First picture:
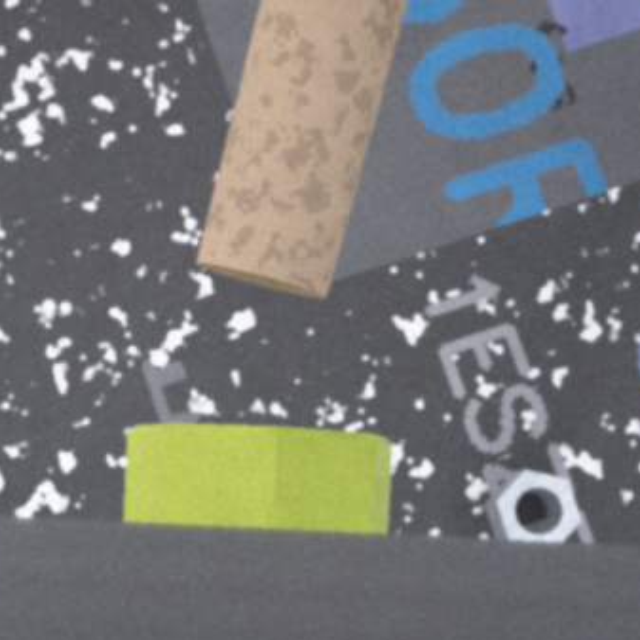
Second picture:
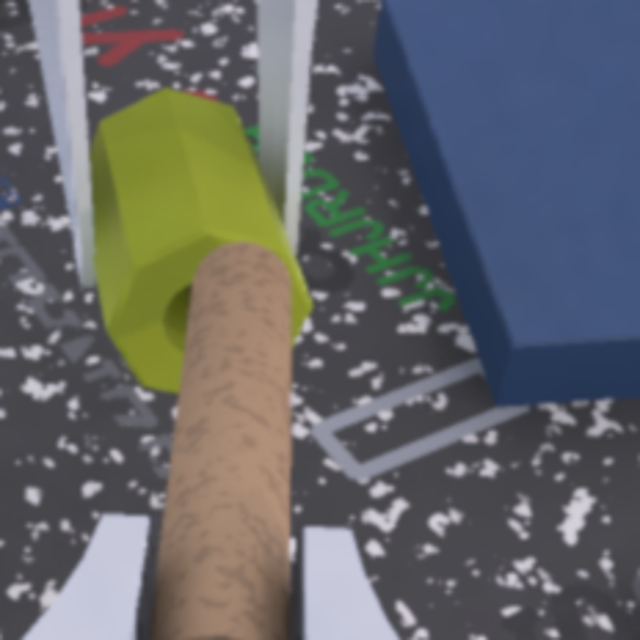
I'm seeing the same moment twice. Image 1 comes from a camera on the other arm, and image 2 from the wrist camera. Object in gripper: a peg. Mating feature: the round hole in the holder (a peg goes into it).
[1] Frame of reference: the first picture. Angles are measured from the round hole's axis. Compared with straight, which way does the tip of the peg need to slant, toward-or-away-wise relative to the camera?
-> Toward the camera
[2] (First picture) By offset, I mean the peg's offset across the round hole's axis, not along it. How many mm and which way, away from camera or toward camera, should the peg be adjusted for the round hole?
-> 14 mm away from the camera.
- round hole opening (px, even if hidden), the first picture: (264, 432)
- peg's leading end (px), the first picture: (261, 280)
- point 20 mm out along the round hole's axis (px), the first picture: (273, 257)
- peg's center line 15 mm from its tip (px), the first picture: (302, 124)
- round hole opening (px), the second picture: (208, 318)
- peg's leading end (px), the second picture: (241, 288)
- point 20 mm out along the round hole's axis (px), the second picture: (231, 400)
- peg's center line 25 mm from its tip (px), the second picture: (236, 376)
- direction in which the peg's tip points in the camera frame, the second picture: [0.06, -0.61, 0.79]
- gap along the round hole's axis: 14 mm
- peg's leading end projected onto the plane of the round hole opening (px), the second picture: (224, 232)
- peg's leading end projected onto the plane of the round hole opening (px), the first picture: (254, 425)
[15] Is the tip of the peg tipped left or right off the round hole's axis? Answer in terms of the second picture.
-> right
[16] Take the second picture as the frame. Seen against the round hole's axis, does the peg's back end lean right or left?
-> left
